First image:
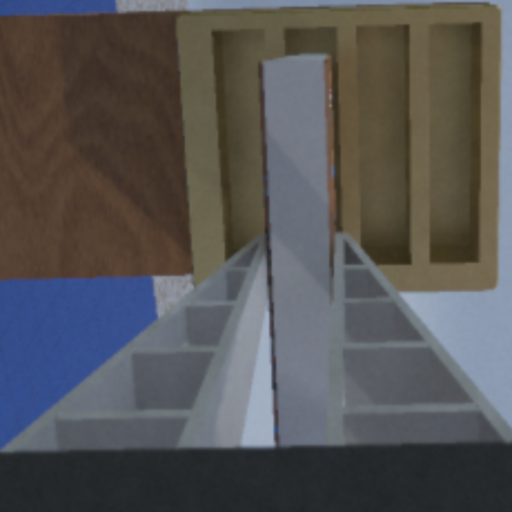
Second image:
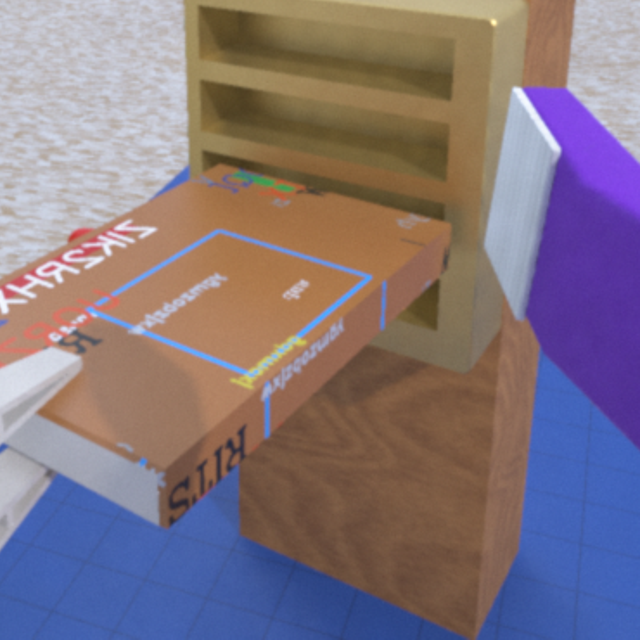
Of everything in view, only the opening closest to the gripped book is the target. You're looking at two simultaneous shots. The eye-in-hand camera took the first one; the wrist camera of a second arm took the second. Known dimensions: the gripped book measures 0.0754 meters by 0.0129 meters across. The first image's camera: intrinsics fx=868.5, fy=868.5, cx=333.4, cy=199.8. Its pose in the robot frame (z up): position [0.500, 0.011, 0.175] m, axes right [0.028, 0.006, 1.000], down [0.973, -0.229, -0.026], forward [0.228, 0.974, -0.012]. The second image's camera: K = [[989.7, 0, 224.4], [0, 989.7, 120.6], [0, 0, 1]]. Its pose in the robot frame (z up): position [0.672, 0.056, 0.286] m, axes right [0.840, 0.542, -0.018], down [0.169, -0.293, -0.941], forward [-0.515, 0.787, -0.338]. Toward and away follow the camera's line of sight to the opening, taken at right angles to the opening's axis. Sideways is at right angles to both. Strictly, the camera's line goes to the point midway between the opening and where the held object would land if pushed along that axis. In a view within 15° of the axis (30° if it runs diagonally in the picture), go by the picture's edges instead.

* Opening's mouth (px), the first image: (314, 151)
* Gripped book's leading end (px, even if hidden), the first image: (314, 172)
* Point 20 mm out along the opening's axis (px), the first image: (312, 162)
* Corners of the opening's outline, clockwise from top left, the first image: (283, 28), (336, 26), (343, 266), (293, 267)
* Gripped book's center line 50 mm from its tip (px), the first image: (310, 199)
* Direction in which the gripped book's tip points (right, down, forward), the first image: [0.00, -0.17, 0.98]
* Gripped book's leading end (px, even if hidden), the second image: (328, 211)
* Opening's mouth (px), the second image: (314, 201)
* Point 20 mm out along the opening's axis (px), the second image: (280, 226)
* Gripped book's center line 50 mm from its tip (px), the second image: (226, 280)
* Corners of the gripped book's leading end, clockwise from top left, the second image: (223, 166), (451, 225), (448, 262), (223, 198)
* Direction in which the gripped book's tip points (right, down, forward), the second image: [0.59, -0.28, 0.76]
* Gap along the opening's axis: 4 mm
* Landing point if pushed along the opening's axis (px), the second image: (334, 206)
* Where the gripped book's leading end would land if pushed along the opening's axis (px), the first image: (314, 170)
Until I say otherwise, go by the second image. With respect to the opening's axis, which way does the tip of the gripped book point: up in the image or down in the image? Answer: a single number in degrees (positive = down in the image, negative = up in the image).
2.6
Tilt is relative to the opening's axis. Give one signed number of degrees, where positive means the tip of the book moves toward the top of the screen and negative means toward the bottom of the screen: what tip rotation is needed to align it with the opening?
2.6
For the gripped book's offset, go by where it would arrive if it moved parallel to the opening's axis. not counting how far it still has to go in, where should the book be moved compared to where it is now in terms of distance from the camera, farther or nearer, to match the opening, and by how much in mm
farther, 4 mm
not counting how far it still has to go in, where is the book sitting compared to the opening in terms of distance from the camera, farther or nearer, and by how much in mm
nearer, 4 mm
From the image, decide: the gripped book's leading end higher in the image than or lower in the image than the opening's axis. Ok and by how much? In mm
Lower, 5 mm
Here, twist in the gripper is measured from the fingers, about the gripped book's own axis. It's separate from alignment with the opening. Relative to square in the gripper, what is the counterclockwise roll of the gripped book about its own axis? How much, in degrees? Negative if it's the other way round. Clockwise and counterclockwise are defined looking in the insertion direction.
0.0
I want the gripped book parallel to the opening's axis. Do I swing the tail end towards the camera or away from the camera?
Towards
